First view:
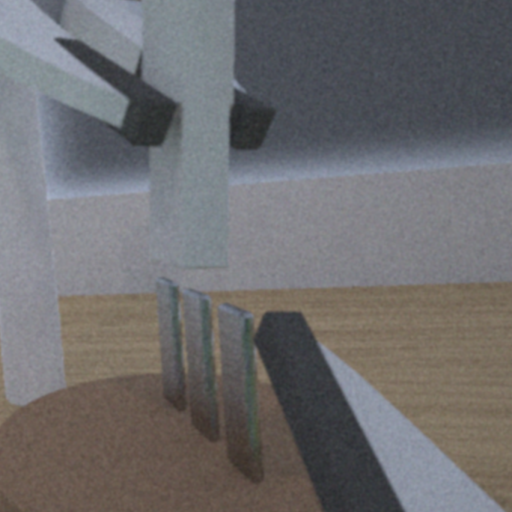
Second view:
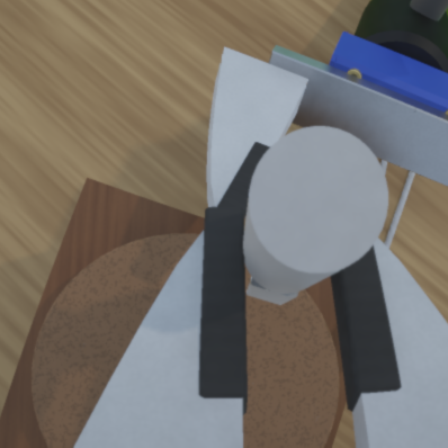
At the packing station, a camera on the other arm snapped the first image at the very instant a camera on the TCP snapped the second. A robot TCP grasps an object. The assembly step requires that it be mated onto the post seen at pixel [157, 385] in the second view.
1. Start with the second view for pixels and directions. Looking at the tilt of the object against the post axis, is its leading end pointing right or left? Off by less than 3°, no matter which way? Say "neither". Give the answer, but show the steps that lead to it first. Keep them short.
Leading end at (274, 264)
50 mm back along its center line: (309, 213)
If it were straight, that would be at (344, 217)
The difference has a component of 34.2 px left
At about 8.57 px/mm, that's 34.2 / 8.57 = 4.0 mm
Its rear end leans asin(4.0 / 50) = 5° that way, so its leading end points right
Answer: right
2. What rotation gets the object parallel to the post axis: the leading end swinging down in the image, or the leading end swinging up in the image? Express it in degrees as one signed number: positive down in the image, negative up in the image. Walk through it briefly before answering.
Leading end at (274, 264)
50 mm back along its center line: (309, 213)
If it were straight, that would be at (344, 217)
The difference has a component of 5.1 px up in the image
At about 8.69 px/mm, that's 5.1 / 8.69 = 0.6 mm
Its rear end leans asin(0.6 / 50) = 1° that way, so its leading end points down in the image
Answer: -1
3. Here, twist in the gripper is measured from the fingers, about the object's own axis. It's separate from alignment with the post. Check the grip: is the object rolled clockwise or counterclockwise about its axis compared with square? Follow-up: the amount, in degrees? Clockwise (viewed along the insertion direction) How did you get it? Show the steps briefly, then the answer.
Across its leading end, its midline runs from (256, 259) to (292, 270)
Square in the fingers, that would run from (256, 264) to (293, 264)
So it's rolled about 18° clockwise
Answer: clockwise, 18°
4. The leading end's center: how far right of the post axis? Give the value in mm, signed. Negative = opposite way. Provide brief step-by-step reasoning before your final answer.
Leading end at (274, 264), post at (157, 385)
Gap along the axis ≈ 11.7 mm
Pushed straight on, it lands at (266, 270)
Its miss has a component of 109.6 px right
Scale that way ≈ 4.69 px/mm
Offset = 109.6 / 4.69 = 23.4 mm
Answer: 23.4
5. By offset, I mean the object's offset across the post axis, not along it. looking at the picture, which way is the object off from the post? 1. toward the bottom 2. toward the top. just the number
2
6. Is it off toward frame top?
Yes
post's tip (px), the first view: (196, 291)
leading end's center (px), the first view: (185, 263)
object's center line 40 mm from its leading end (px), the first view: (186, 13)
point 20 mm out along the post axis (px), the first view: (189, 201)
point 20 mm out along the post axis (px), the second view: (151, 397)
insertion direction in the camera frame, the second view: [-0.08, 0.35, 0.93]
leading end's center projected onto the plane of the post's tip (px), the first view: (190, 334)
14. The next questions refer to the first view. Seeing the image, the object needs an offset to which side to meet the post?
The right
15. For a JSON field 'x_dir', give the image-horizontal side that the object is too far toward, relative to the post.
left
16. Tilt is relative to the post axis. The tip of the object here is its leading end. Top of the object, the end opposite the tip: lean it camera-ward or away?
Camera-ward
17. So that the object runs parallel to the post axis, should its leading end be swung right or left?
right
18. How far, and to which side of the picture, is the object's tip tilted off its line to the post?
4° to the left
